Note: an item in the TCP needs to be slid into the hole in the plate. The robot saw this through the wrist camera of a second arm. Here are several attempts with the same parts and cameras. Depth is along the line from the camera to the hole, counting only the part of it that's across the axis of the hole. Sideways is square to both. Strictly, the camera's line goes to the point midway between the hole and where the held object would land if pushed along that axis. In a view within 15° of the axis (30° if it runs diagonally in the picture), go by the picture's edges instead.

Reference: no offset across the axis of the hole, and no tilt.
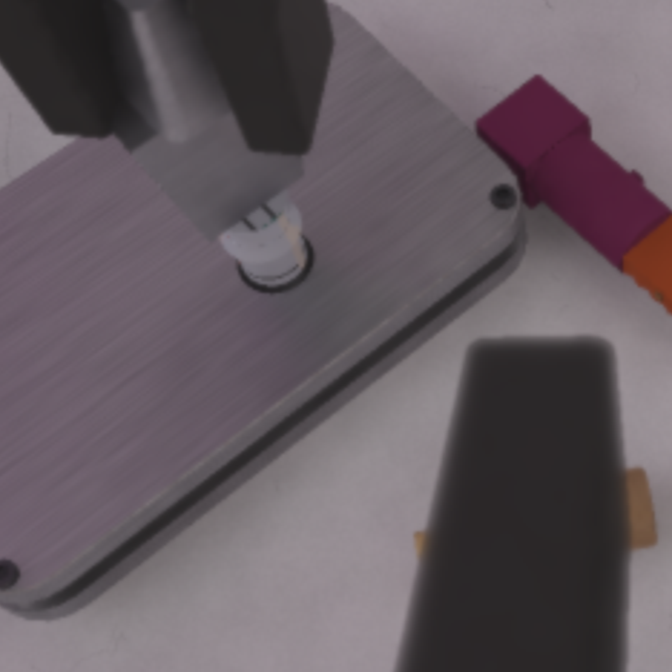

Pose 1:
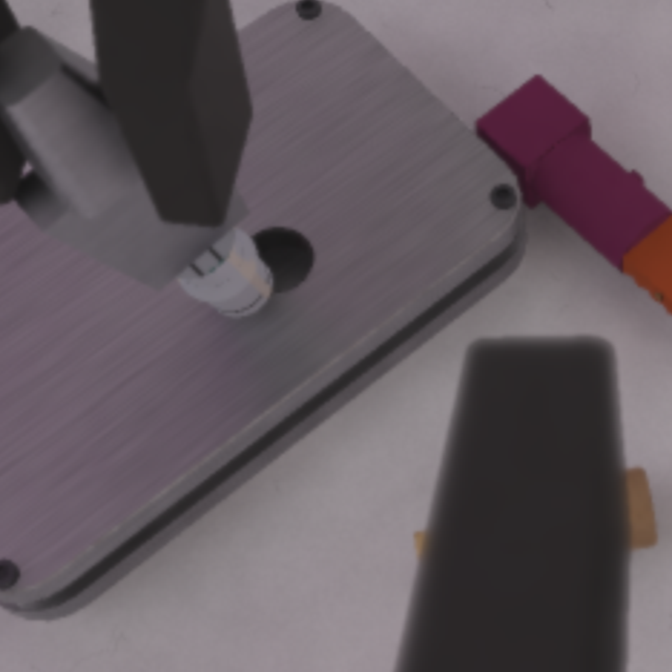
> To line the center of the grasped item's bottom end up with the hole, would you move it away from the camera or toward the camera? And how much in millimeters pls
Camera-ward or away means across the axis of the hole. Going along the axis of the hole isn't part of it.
3 mm away
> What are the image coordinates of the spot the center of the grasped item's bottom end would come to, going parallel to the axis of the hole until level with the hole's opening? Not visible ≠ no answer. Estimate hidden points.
(243, 291)

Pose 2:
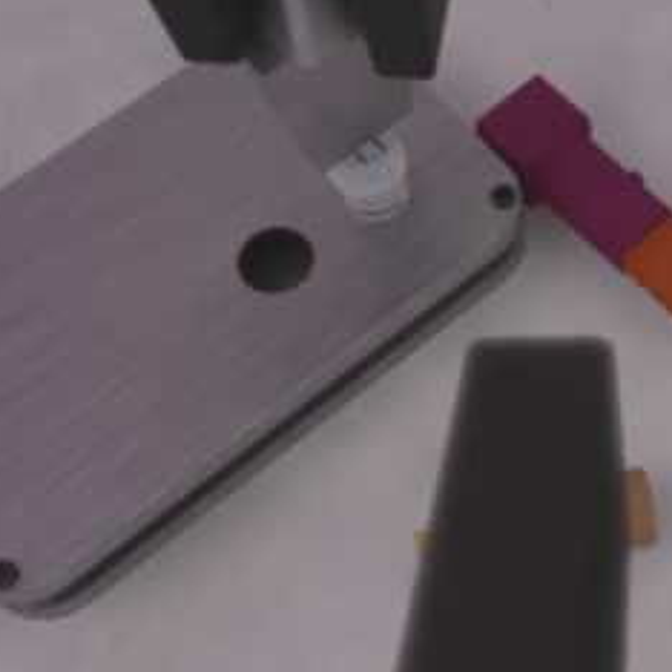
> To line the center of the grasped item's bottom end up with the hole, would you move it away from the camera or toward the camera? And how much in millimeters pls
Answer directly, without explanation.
6 mm toward
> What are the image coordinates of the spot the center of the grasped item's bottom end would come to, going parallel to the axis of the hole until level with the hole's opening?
(377, 195)

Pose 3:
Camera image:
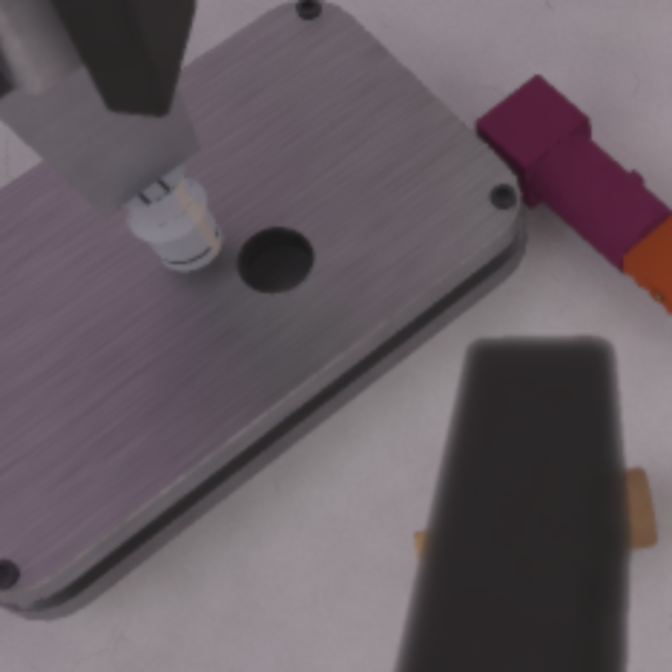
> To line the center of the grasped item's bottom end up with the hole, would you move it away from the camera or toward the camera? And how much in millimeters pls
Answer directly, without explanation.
8 mm toward
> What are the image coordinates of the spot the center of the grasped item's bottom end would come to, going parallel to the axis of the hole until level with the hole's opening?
(195, 252)
